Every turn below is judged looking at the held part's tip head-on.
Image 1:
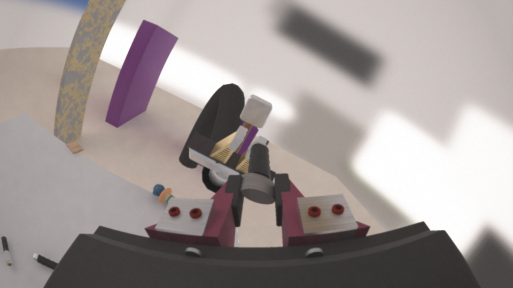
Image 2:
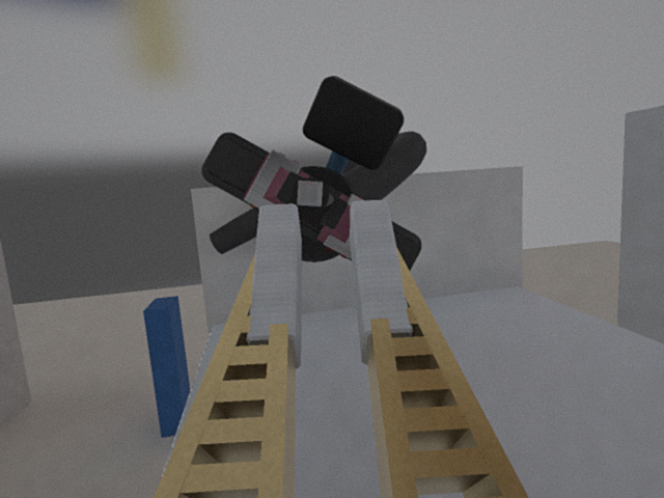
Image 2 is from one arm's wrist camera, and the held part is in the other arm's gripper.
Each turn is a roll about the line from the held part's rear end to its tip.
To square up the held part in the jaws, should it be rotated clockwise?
Yes
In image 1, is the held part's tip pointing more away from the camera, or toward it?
Away
